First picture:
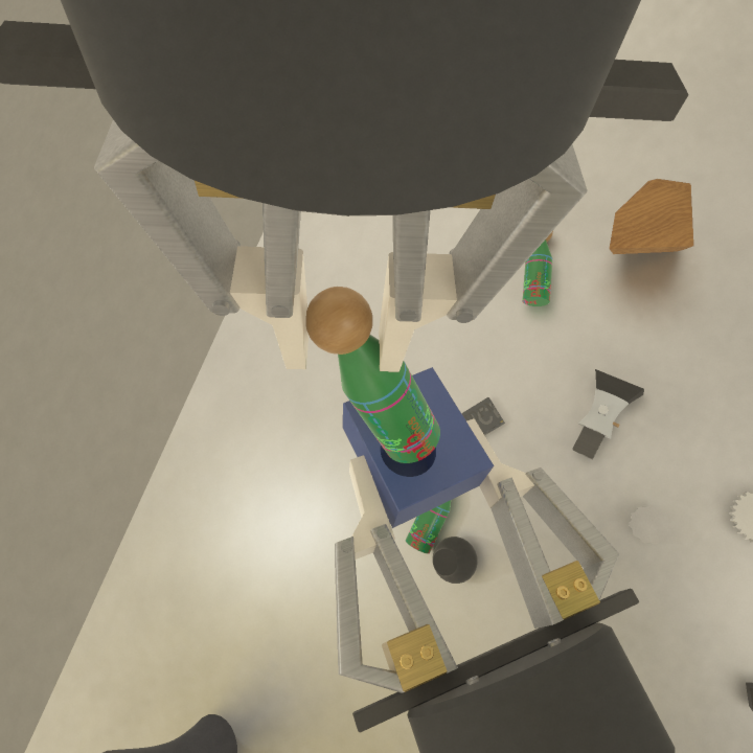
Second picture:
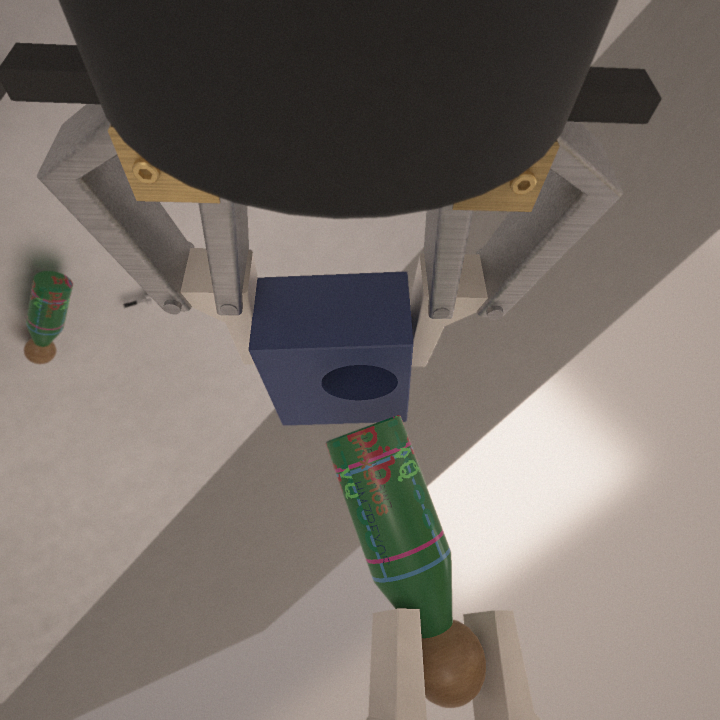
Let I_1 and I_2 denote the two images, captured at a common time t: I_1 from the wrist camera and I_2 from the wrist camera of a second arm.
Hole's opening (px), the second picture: (359, 383)
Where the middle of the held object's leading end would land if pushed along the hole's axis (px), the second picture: (361, 382)
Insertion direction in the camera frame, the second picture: [-0.02, -0.86, 0.52]
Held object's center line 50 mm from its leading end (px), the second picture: (424, 599)
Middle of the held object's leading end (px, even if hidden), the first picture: (412, 437)
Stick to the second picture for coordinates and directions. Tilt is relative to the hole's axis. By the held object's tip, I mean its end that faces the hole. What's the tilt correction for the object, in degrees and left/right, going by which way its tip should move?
19° right
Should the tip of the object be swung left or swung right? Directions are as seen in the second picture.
It should be swung right.
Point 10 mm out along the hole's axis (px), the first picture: (411, 440)
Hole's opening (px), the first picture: (408, 449)
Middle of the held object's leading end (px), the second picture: (362, 427)
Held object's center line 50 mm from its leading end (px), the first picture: (361, 355)
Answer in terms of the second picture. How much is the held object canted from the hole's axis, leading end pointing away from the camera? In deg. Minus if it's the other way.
-22
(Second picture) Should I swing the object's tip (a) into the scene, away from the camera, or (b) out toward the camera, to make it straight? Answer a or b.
a
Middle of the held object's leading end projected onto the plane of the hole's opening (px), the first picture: (407, 452)
